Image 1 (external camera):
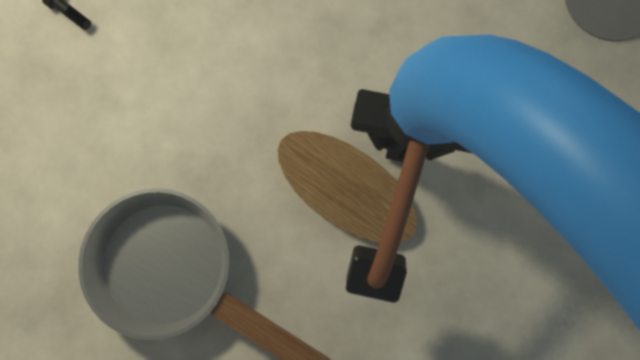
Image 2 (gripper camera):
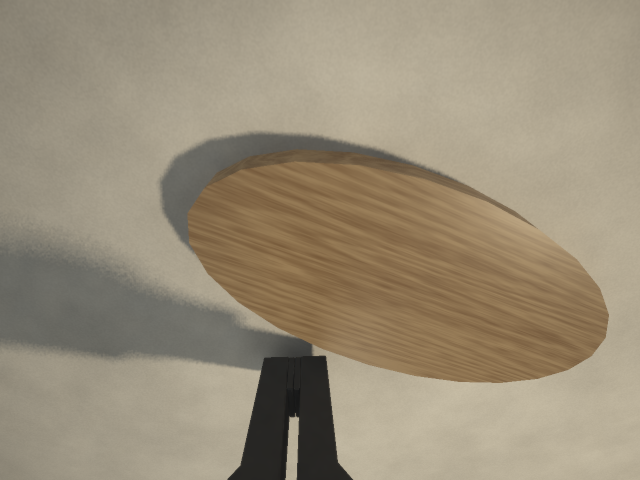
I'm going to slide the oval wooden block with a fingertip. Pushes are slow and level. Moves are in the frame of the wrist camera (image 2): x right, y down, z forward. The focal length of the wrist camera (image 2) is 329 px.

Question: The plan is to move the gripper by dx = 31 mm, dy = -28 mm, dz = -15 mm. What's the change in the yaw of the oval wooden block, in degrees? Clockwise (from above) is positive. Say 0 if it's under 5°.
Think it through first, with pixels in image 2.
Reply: The push goes from (296, 371) to (378, 309).
In image 2, it goes mostly right.
The center of mass is at (414, 283).
The push's line passes through the center of mass.
Pushing right, through the center of mass, slides it with almost no turn.
Answer: 0
